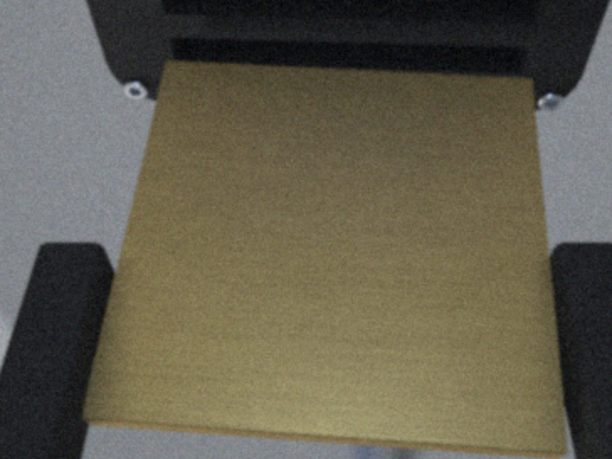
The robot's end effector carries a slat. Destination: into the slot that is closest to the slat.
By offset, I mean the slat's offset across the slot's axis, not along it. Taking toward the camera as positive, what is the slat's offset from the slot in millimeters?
1.6 mm
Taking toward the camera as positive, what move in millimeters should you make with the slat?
-1.6 mm
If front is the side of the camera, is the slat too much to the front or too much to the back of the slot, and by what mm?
Too much to the front, 1.6 mm.
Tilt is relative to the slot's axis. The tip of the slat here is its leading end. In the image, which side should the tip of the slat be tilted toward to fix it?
Left
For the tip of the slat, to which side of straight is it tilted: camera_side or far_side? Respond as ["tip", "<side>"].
["tip", "camera_side"]
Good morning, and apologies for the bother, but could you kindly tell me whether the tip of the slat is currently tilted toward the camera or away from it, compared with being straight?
Toward
